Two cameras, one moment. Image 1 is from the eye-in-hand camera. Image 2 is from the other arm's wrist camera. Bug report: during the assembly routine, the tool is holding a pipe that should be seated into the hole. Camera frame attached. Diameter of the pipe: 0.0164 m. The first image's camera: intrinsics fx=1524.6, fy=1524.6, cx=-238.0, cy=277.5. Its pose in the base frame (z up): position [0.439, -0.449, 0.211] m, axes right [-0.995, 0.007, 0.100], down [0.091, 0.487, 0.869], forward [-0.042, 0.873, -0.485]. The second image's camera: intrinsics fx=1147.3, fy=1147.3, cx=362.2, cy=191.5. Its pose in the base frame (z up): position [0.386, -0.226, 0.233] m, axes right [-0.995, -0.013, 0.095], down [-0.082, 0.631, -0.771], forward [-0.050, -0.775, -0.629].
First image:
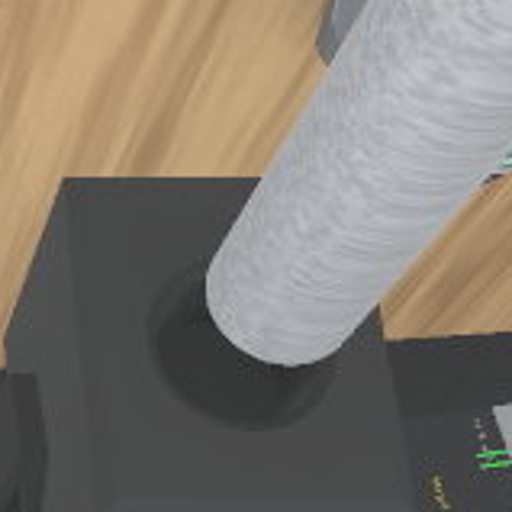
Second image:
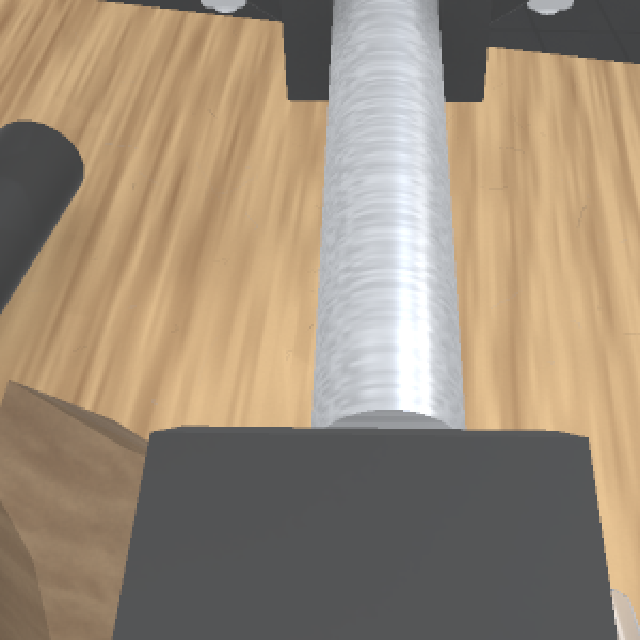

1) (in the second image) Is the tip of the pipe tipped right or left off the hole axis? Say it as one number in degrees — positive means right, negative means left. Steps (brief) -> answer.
Tip at [388, 456]
50 mm back along its center line: [386, 141]
If it were straight, that would be at [389, 141]
The difference has a component of 3.3 px left
At about 7.37 px/mm, that's 3.3 / 7.37 = 0.4 mm
Its rear end leans asin(0.4 / 50) = 0° that way
So: 0
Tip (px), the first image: [280, 295]
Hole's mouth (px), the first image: [240, 341]
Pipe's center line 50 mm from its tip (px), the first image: [466, 40]
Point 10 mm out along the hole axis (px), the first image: [266, 306]
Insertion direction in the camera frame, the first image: [0.00, 0.42, 0.91]
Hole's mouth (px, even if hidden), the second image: [372, 543]
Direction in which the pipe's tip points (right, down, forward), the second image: [-0.01, 0.69, -0.73]
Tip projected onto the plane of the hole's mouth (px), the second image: [388, 549]
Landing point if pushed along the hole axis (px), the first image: [252, 333]
